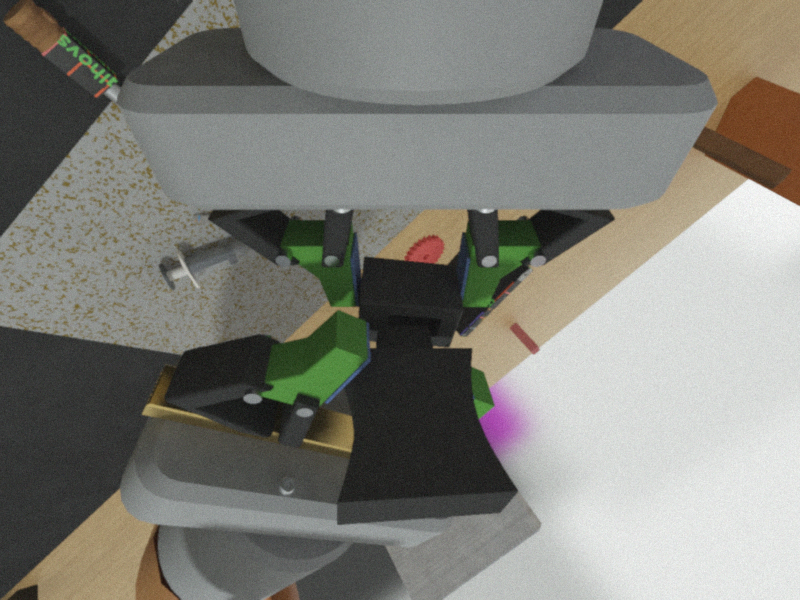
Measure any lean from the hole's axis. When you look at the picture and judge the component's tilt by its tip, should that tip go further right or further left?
The tip should go further right.
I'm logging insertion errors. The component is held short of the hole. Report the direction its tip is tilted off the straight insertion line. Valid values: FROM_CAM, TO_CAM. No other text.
FROM_CAM
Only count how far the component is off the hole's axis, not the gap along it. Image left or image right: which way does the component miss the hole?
Image left
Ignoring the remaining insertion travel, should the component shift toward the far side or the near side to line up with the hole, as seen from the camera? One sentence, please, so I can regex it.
It should shift toward the near side.
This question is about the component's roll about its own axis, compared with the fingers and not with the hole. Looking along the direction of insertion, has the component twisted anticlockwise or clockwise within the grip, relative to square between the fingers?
anticlockwise
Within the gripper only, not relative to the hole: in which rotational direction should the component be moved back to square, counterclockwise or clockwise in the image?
Clockwise
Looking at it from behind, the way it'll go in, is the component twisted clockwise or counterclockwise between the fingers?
counterclockwise
